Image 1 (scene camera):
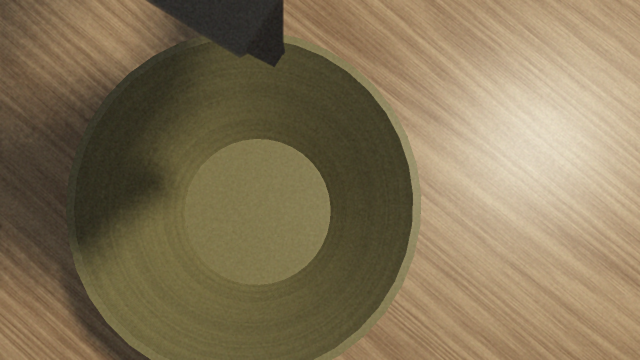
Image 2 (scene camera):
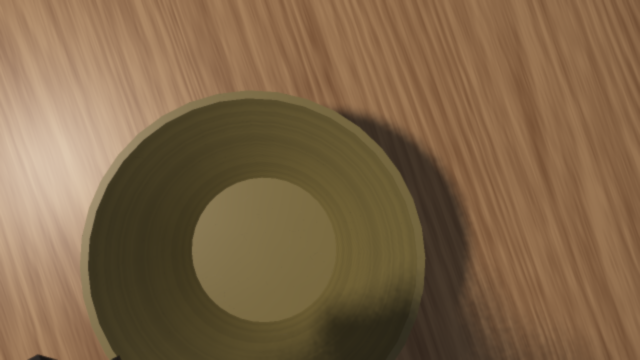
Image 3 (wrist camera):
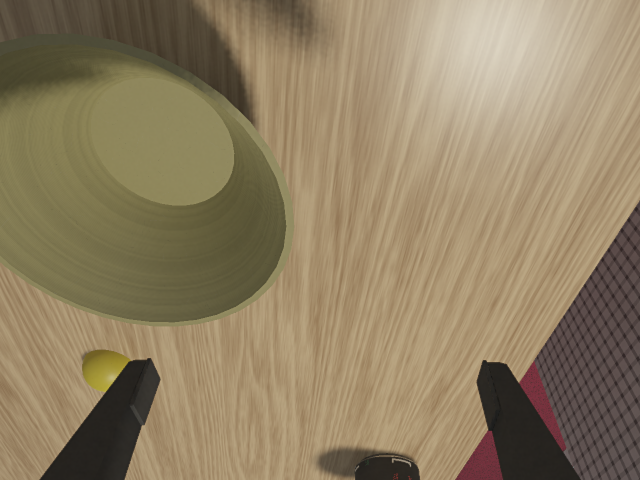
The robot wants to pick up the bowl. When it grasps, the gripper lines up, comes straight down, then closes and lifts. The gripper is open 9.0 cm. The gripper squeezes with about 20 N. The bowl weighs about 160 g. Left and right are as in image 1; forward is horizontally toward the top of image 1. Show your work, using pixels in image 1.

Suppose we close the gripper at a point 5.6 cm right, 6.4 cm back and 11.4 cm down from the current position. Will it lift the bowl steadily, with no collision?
Open fingertips: [406, 257] and [502, 97]
Their height above the table: 3.3 cm
Way in: a finger hits the bowl at [405, 253].
Answer: No
